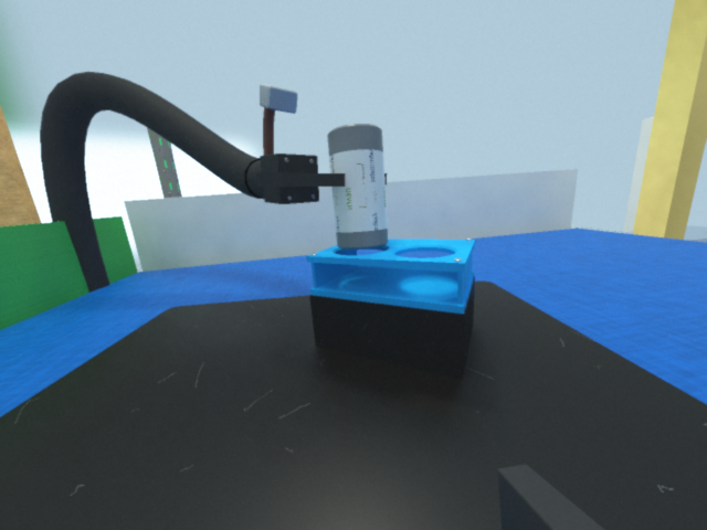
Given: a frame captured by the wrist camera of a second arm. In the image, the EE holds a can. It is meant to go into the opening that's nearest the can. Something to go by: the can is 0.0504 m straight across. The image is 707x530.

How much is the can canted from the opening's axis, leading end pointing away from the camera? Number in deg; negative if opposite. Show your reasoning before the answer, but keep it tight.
If it were straight, the can would be seen about 80° from end-on
It's seen about 83° from end-on
Its upper end leans 83 - 80 = 3° away from the camera, so its leading end points towards the camera
Answer: -3
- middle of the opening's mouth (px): (360, 249)
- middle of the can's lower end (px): (362, 245)
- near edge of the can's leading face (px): (362, 248)
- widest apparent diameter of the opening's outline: 52 px
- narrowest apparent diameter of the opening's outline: 10 px
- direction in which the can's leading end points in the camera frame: [0.08, 0.98, 0.19]
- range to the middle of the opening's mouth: 27.3 cm
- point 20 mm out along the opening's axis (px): (359, 229)
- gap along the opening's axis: 3.6 mm
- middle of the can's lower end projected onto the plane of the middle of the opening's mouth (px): (362, 249)
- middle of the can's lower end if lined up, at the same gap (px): (360, 245)
